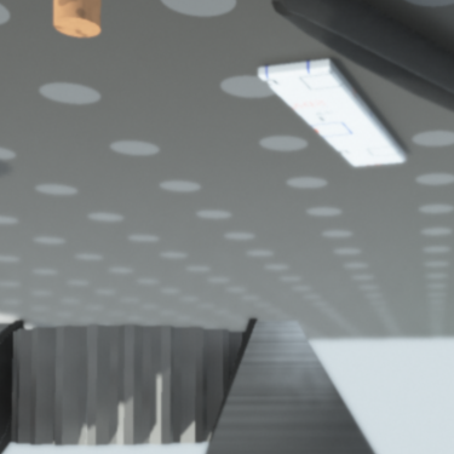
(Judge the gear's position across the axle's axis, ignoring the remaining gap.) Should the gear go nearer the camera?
Yes
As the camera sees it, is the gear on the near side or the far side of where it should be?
the far side
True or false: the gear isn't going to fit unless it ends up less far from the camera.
True
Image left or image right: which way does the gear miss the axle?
Image right
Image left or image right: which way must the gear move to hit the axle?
Image left
